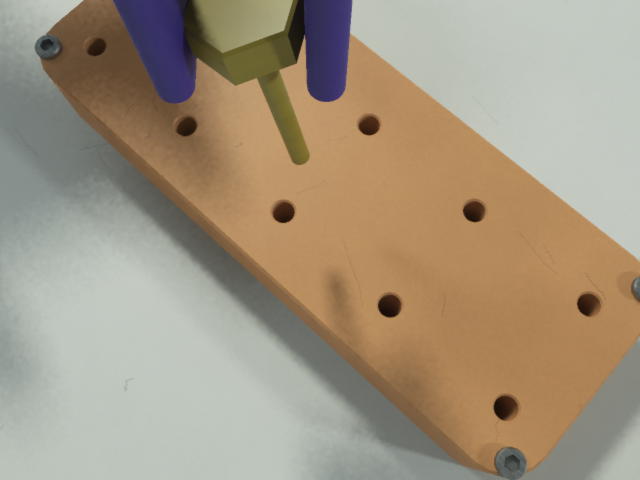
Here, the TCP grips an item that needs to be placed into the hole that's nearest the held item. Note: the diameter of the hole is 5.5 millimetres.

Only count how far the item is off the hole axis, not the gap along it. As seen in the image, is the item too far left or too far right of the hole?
Too far right

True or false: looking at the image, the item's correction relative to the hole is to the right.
False

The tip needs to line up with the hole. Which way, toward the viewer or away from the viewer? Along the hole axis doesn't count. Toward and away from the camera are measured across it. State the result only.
Toward

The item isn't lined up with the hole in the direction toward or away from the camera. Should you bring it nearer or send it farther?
Nearer

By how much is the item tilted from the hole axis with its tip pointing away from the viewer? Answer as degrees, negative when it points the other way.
-7

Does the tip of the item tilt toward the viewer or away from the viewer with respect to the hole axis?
Toward

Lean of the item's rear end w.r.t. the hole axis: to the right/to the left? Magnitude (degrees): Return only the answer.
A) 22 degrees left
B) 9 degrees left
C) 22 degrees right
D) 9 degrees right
B

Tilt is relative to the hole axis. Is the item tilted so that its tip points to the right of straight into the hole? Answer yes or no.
yes
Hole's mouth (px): [283, 211]
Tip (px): [300, 157]
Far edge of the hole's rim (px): [282, 201]
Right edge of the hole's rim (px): [294, 210]
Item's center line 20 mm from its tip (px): [279, 102]
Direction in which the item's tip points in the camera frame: [0.16, 0.37, 0.91]
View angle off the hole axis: 19 degrees
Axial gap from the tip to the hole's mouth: 2.5 cm
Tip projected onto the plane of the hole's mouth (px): [303, 199]
